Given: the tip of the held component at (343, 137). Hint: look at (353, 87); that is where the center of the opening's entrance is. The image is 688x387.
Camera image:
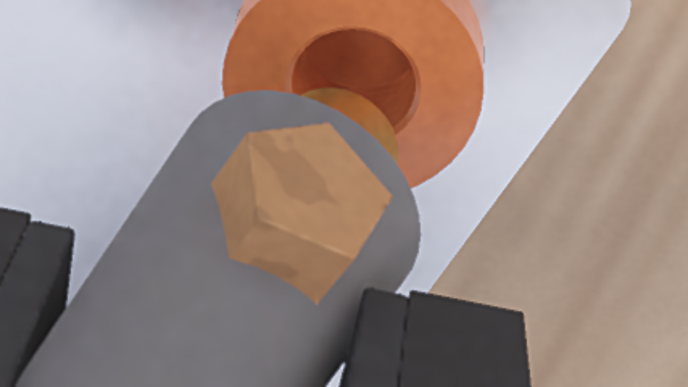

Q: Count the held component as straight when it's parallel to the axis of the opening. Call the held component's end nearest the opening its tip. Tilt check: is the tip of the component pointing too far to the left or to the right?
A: right
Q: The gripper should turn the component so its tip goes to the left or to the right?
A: So the tip goes to the left.
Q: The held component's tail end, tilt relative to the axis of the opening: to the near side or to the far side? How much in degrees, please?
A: 8° to the far side
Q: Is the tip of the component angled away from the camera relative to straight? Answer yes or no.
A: no
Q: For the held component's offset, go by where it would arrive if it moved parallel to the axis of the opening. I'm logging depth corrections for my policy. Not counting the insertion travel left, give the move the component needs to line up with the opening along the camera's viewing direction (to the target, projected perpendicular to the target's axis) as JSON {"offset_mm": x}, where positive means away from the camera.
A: {"offset_mm": -1.9}
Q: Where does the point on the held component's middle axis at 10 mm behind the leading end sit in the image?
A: (268, 244)
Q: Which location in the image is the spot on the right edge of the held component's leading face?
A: (399, 157)
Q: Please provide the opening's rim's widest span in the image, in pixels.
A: 125
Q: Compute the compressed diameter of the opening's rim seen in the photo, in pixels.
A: 109
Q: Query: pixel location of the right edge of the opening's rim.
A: (414, 97)
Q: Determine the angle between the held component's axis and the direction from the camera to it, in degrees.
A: 42
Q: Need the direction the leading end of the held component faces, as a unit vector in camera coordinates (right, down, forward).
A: [0.31, -0.43, 0.85]
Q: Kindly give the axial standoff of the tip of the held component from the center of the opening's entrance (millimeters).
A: 2.6
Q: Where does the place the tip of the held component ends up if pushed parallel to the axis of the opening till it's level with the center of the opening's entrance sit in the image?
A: (347, 114)
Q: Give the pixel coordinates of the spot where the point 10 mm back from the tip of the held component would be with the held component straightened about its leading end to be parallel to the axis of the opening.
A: (327, 238)
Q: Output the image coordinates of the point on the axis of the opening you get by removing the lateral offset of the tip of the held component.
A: (349, 109)
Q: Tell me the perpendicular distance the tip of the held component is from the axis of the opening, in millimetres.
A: 1.9
